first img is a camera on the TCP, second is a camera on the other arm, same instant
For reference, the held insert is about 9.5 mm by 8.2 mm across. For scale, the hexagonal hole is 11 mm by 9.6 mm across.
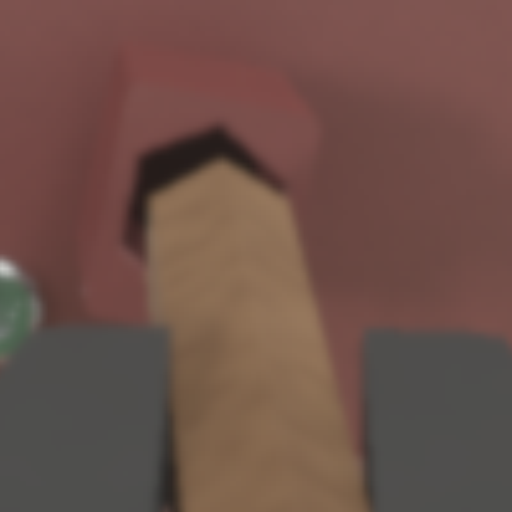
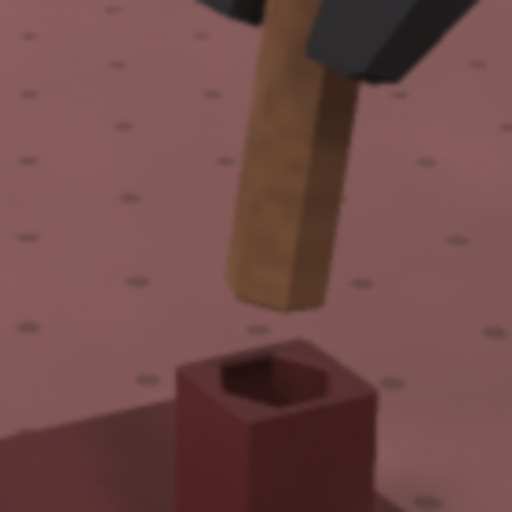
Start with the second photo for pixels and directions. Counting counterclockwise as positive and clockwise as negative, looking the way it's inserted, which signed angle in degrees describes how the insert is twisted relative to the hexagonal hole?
10°

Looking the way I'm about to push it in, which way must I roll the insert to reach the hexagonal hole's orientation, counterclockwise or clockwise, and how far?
Clockwise, 10°.

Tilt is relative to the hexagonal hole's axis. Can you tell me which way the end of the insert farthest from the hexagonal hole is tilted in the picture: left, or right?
Right

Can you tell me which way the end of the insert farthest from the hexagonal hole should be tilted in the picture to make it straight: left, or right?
Left

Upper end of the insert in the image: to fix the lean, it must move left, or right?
left

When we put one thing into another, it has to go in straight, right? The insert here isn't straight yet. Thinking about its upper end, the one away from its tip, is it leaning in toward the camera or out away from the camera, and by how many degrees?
Out away from the camera, 6 degrees.

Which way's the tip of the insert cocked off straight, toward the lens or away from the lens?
Toward
